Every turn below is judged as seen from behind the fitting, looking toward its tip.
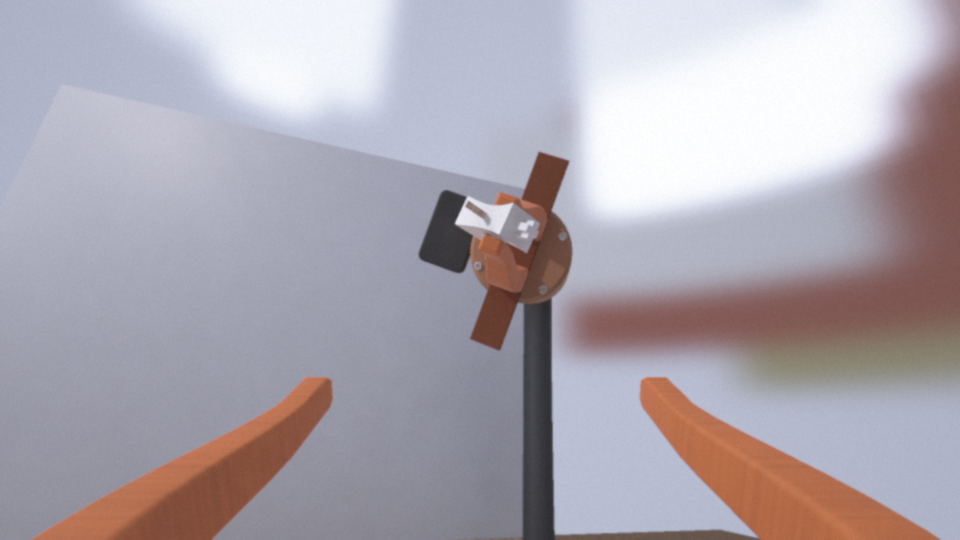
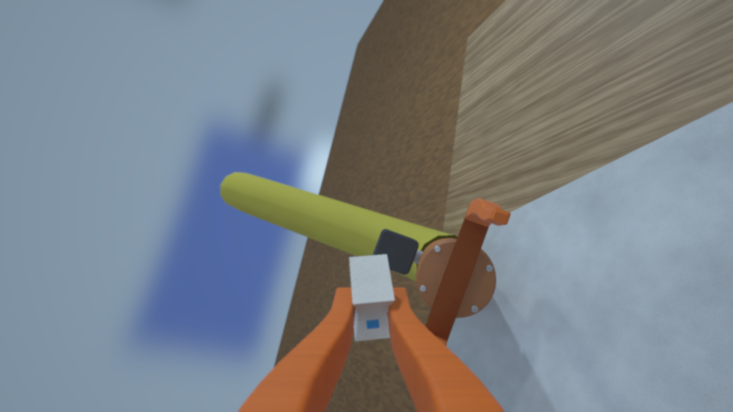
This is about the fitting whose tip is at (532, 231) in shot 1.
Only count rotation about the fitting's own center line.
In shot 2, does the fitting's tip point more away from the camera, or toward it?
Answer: Away
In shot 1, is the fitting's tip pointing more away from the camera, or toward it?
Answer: Toward
